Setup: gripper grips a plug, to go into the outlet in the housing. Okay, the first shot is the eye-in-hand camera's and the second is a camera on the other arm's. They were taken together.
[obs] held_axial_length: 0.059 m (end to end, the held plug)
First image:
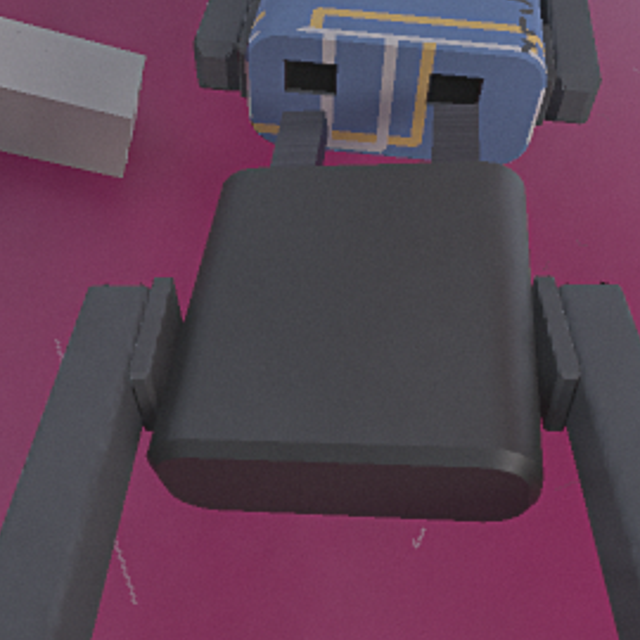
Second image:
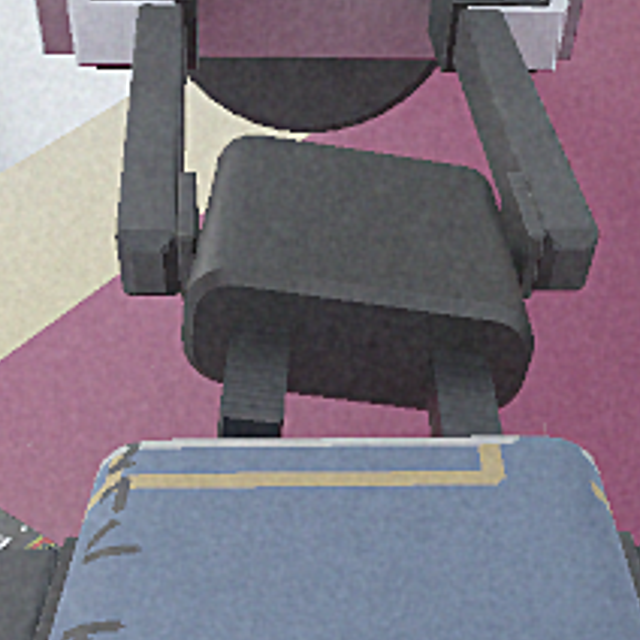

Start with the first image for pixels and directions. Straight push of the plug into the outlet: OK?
No. Twist the plug 9 degrees clockwise, as seen from its tail end. Then slide it straight in.
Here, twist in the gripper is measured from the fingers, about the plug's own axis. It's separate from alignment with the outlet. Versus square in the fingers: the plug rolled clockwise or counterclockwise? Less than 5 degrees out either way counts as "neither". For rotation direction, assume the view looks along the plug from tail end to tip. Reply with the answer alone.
counterclockwise
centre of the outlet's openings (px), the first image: (382, 85)
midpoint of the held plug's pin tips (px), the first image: (380, 116)
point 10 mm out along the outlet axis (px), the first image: (377, 127)
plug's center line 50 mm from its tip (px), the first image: (347, 414)
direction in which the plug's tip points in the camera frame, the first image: [0.10, -0.79, 0.61]
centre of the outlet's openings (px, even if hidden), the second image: (365, 500)
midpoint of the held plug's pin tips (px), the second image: (361, 446)
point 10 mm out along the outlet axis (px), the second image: (363, 436)
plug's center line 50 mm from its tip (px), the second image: (355, 225)
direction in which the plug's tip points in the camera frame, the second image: [0.00, 0.68, -0.73]
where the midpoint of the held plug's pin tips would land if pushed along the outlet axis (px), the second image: (362, 498)
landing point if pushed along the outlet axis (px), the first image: (383, 83)
